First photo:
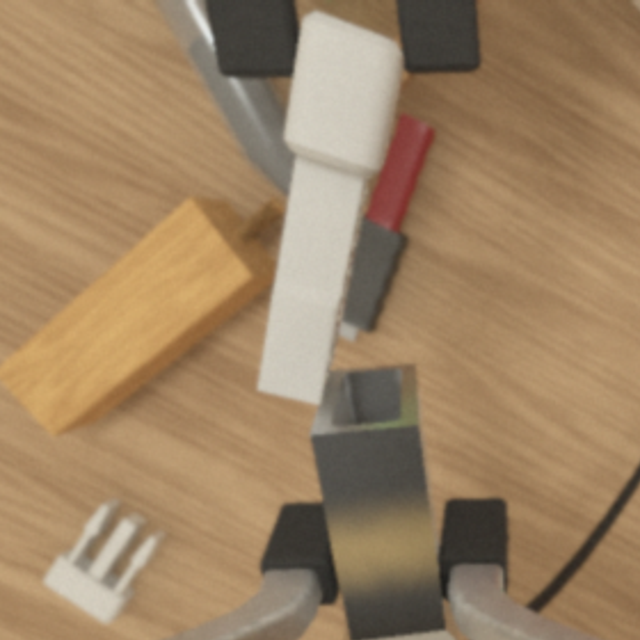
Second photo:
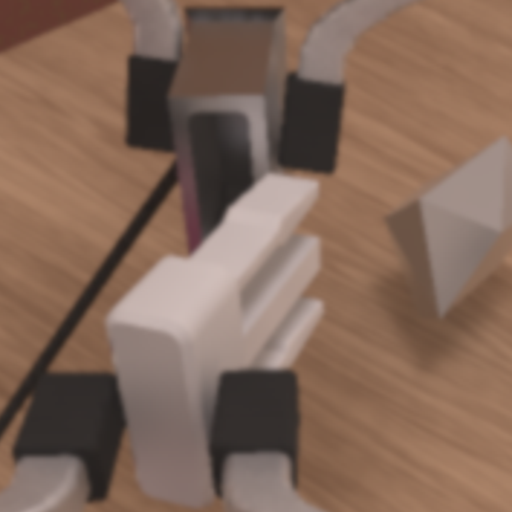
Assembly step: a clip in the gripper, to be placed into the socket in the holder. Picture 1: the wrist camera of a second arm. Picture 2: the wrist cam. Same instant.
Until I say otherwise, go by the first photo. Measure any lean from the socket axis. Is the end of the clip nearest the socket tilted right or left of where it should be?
left
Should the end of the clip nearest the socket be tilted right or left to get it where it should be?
right
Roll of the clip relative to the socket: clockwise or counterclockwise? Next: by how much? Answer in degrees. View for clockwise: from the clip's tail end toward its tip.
0.0°
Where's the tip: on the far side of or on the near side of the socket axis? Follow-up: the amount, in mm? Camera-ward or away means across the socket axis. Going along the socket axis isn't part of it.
far side, 8.6 mm
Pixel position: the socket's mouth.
(369, 394)
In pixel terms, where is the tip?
(298, 375)
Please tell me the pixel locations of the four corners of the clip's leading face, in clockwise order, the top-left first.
(279, 349), (332, 362), (320, 405), (257, 389)
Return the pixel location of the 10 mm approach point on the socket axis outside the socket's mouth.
(357, 320)
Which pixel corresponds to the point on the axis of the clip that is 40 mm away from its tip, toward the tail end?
(355, 68)
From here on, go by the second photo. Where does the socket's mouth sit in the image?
(226, 196)
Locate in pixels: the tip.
(296, 246)
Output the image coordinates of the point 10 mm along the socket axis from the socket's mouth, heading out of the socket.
(219, 230)
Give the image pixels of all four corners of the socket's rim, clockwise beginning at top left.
(186, 112), (248, 111), (261, 272), (205, 273)
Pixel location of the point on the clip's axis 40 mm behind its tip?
(171, 404)
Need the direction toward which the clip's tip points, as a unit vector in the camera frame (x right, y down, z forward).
[0.32, -0.61, 0.72]
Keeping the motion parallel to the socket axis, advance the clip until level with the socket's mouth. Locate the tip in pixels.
(296, 241)
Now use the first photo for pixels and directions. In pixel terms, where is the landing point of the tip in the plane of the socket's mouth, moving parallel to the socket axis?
(300, 385)
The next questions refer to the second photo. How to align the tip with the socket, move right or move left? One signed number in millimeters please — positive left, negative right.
11.1
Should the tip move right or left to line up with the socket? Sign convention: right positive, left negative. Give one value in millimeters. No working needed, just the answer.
-11.1
